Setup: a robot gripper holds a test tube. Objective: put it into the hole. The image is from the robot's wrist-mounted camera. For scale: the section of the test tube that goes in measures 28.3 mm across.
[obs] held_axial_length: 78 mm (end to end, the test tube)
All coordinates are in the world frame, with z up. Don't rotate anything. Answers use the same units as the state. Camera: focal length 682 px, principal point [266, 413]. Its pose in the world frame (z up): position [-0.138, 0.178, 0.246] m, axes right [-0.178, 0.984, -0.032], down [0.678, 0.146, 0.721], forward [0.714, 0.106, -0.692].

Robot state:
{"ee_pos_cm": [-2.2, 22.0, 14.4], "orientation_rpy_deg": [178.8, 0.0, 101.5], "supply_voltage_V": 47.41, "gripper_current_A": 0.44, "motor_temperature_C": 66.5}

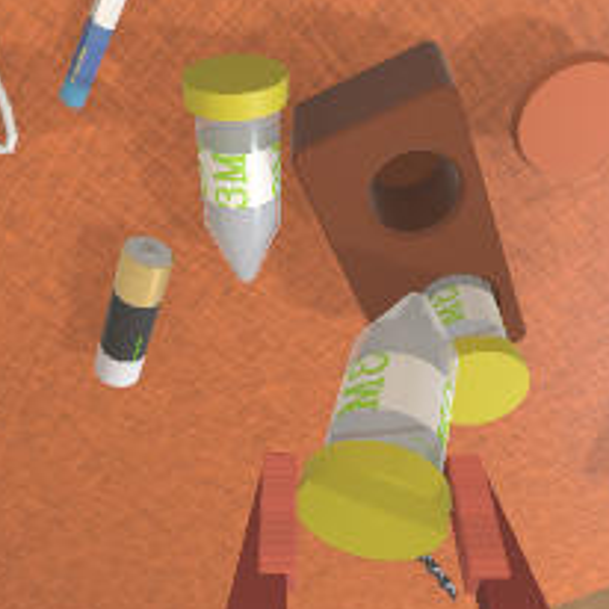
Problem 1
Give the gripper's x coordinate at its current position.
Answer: -2.2

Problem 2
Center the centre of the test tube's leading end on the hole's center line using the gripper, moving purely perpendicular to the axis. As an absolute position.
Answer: [-3.2, 22.1, 14.4]

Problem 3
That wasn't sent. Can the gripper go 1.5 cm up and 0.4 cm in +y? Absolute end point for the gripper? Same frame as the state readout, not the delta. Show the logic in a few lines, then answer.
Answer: Now at [-2.2, 22.0, 14.4]
Move by [0.0, 0.4, 1.5]
x: -2.2 + 0.0 = -2.2
y: 22.0 + 0.4 = 22.4
z: 14.4 + 1.5 = 15.9
So: [-2.2, 22.4, 15.9]
